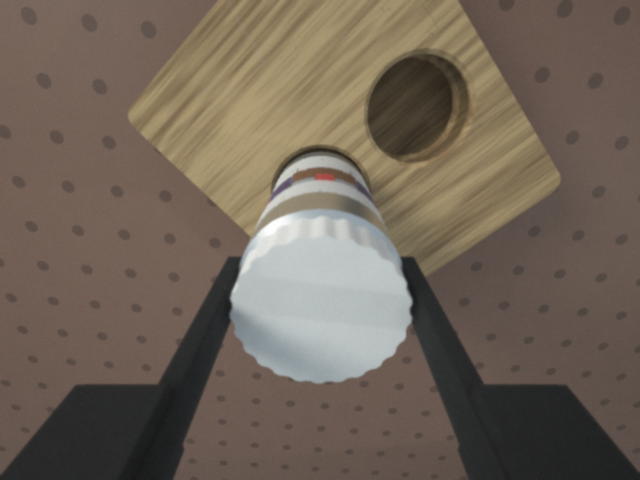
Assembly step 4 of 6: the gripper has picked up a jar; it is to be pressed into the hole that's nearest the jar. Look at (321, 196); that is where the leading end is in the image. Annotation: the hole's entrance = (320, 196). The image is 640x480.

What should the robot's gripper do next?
It's lined up and straight, so push it straight in.
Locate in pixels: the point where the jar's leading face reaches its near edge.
(321, 155)
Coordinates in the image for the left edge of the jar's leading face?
(279, 196)
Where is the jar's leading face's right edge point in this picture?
(362, 197)
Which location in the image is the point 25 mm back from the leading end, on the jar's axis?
(321, 213)
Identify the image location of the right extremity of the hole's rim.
(367, 196)
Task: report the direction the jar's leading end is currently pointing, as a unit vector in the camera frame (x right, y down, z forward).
[0.00, -0.41, 0.91]
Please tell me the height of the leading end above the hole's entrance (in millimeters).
0.2
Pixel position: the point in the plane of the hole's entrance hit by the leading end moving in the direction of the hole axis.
(321, 196)
